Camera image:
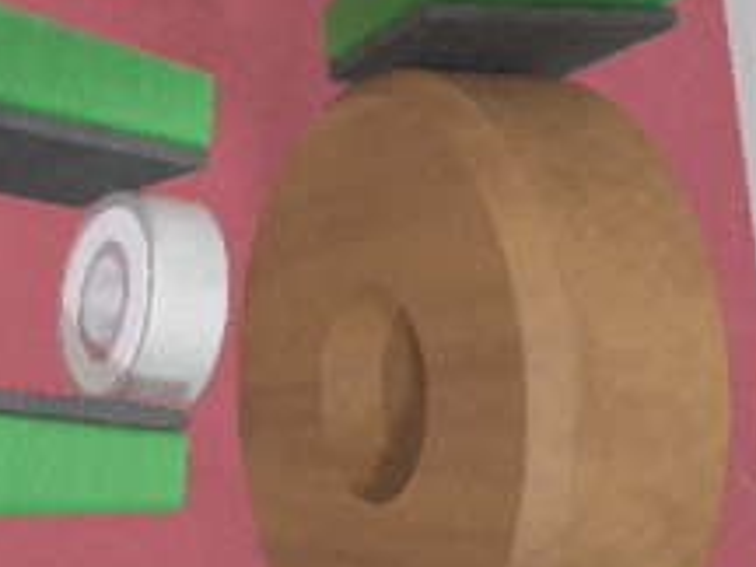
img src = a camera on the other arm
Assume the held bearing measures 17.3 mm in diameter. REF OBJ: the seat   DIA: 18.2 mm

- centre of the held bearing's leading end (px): (171, 311)
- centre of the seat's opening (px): (371, 394)
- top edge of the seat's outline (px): (368, 284)
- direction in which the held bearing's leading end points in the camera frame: [0.85, 0.10, 0.53]
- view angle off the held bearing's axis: 63°
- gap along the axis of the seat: 17.4 mm
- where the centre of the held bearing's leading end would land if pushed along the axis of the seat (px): (366, 307)
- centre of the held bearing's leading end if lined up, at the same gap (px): (176, 402)
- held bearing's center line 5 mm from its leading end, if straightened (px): (110, 312)

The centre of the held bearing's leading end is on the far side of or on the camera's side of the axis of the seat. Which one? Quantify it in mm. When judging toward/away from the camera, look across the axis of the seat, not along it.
far side, 0.3 mm

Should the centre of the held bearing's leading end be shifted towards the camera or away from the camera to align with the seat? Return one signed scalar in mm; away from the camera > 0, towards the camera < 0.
-0.3

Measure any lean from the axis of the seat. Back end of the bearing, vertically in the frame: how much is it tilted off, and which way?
8°, up

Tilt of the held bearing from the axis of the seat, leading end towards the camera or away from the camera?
away

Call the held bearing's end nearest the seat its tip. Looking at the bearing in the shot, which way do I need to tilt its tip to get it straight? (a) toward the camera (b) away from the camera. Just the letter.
a

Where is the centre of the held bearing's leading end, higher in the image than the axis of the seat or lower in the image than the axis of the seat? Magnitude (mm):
higher, 7.2 mm

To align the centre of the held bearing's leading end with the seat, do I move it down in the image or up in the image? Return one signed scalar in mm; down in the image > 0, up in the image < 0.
7.2
